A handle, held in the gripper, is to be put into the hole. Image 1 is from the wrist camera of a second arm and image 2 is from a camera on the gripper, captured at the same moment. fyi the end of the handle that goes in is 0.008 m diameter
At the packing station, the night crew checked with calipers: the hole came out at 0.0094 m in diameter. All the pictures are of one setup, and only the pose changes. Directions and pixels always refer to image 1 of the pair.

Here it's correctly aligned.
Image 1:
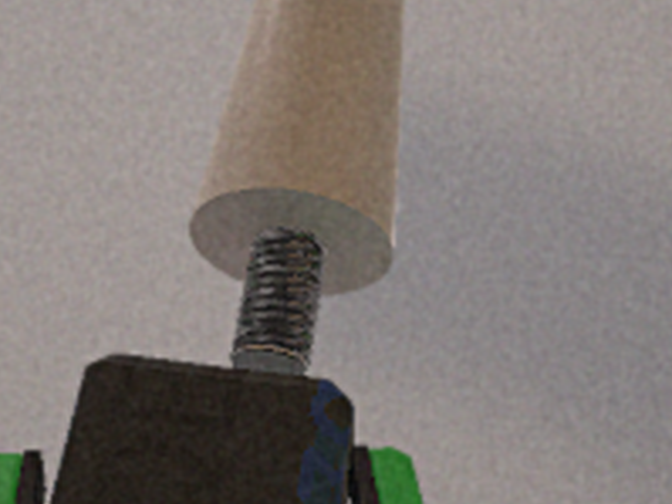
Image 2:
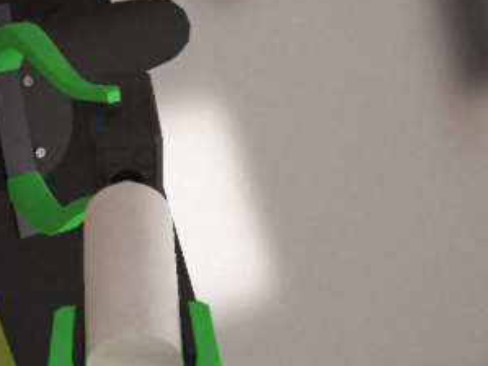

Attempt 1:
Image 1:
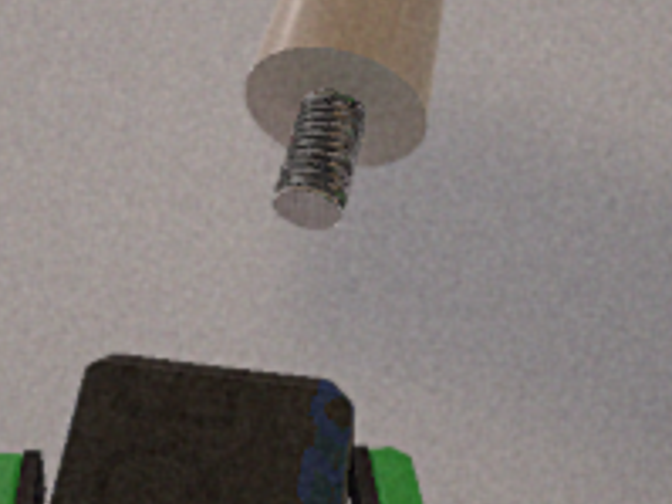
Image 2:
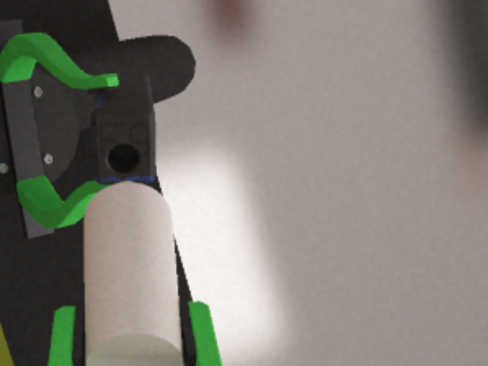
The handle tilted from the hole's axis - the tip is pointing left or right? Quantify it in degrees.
left, 6°

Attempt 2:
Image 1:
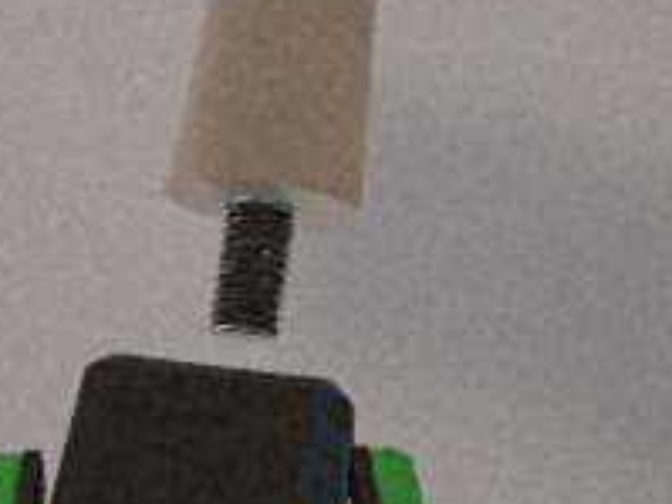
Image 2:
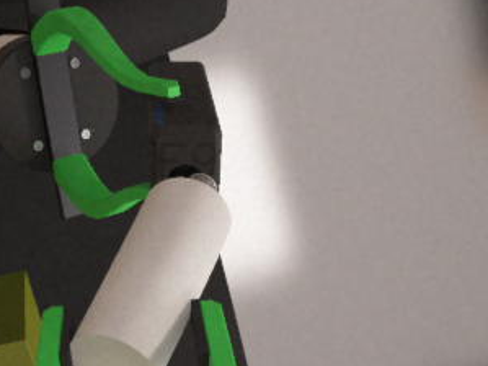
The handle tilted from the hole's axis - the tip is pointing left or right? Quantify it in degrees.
right, 2°

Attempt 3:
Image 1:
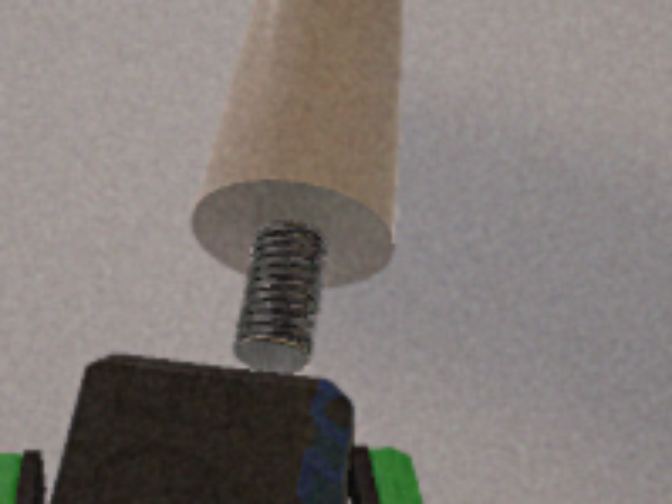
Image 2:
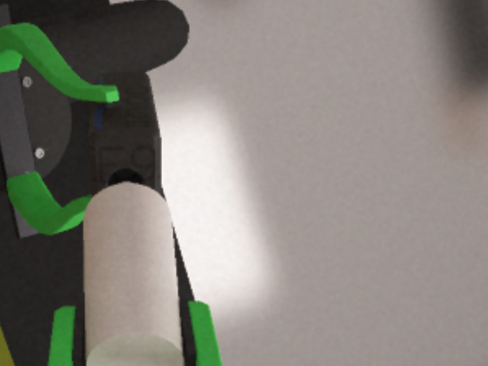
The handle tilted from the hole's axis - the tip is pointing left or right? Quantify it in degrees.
0°
